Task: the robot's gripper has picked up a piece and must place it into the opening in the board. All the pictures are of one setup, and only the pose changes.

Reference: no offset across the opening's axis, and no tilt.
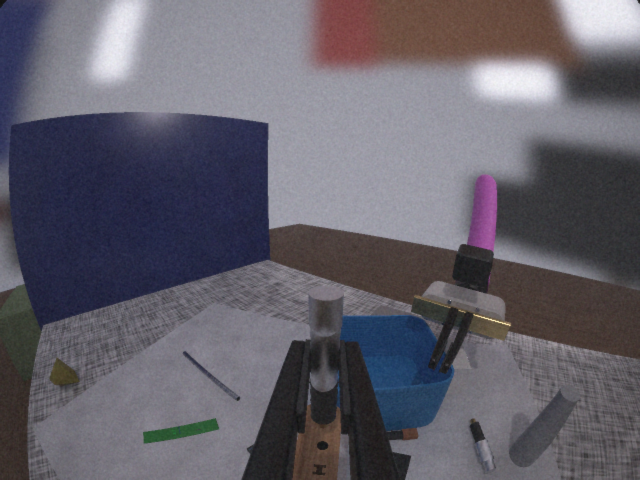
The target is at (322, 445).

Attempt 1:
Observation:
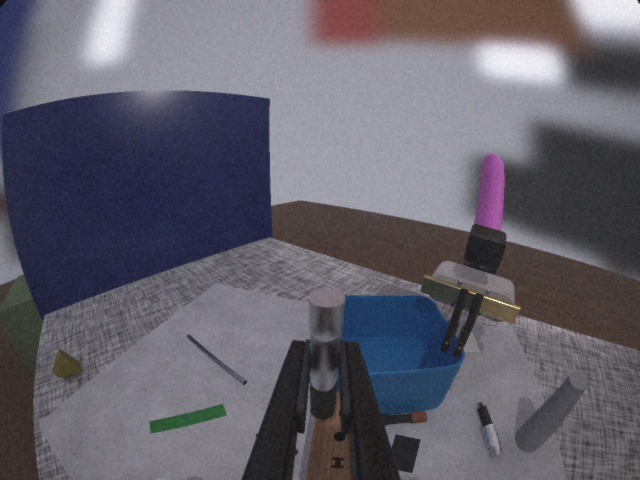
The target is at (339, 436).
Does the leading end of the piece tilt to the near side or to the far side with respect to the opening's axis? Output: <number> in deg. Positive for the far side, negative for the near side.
0
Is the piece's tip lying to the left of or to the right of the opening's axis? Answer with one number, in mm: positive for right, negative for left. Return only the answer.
-9.3
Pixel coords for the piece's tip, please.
(322, 417)
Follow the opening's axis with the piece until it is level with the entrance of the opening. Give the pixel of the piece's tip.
(322, 429)

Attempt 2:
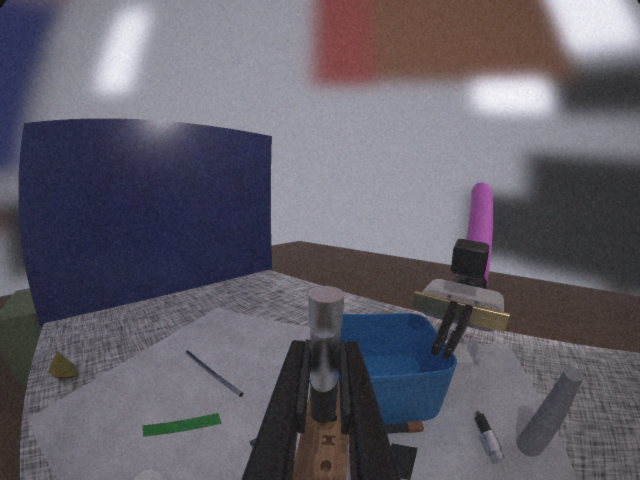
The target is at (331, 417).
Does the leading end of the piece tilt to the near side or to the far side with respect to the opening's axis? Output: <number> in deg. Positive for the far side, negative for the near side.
6
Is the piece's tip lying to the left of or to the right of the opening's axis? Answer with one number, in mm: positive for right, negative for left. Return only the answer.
-4.0
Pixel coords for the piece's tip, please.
(322, 421)
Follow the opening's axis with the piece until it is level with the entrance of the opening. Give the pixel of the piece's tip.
(322, 431)

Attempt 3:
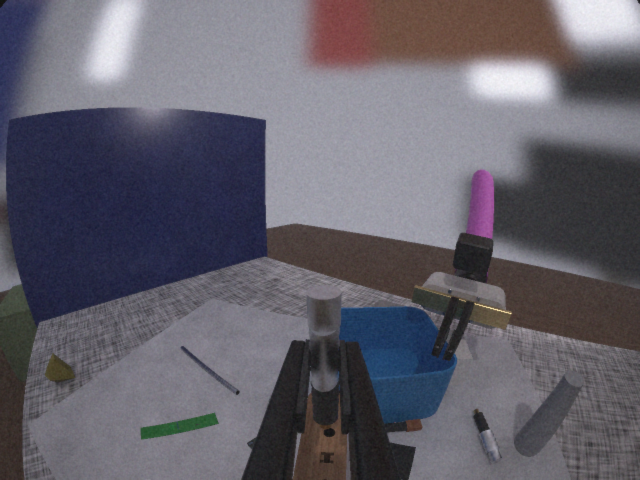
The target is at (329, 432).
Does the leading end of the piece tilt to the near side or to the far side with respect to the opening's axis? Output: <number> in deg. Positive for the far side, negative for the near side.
-1
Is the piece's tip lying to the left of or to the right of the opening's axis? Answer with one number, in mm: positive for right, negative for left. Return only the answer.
-1.9
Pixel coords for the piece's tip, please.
(325, 424)
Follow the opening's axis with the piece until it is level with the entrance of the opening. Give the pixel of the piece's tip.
(325, 436)

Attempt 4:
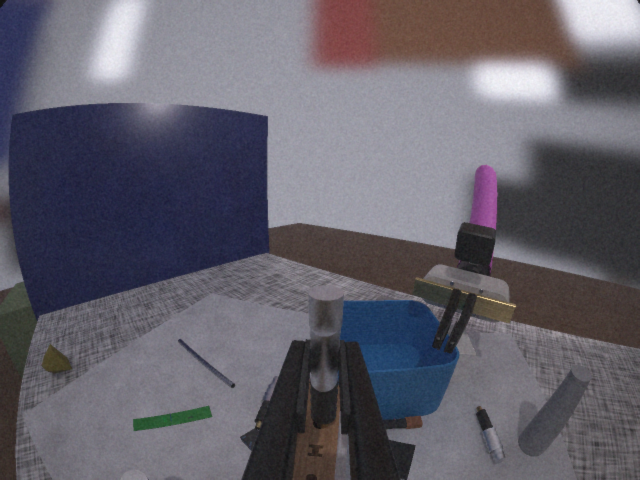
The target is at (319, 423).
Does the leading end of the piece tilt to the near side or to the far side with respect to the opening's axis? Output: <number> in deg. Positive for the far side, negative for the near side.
0
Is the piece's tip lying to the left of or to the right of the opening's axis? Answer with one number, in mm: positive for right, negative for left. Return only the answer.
1.7
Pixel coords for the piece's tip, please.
(323, 423)
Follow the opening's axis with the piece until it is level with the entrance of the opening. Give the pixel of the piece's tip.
(323, 423)

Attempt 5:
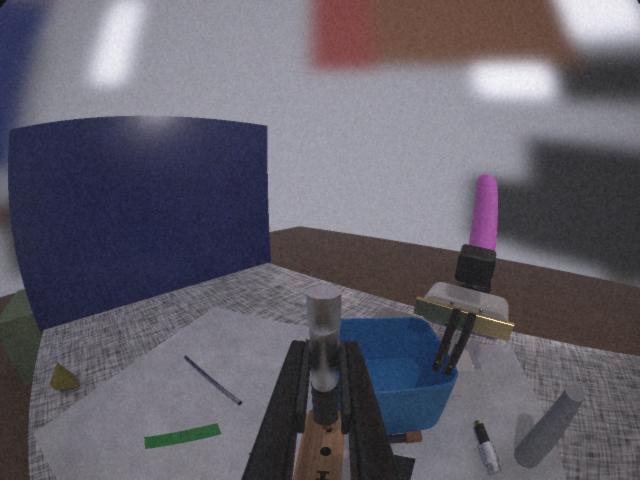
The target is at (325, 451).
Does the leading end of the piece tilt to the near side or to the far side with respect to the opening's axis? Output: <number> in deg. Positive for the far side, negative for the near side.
-1
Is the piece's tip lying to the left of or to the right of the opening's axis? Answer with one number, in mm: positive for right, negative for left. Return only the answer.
-0.2
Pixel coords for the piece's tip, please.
(325, 424)
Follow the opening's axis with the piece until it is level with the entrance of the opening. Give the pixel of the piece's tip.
(325, 447)

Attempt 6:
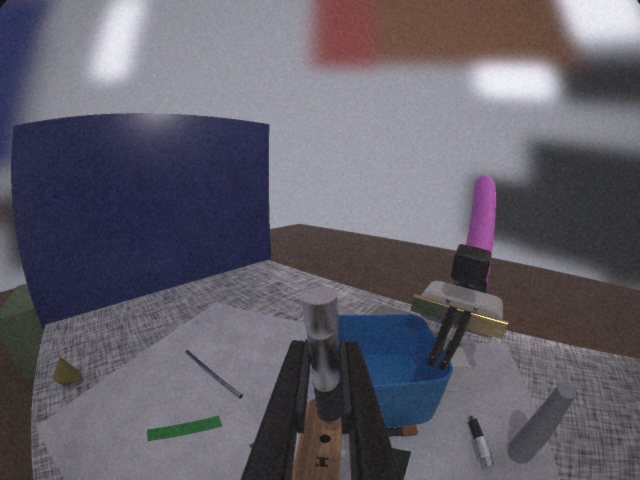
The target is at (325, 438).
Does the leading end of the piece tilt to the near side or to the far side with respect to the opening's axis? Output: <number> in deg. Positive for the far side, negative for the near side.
3
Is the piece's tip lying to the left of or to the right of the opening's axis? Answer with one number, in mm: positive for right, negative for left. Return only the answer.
2.2
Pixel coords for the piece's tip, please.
(330, 419)
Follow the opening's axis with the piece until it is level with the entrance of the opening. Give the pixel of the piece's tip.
(329, 443)
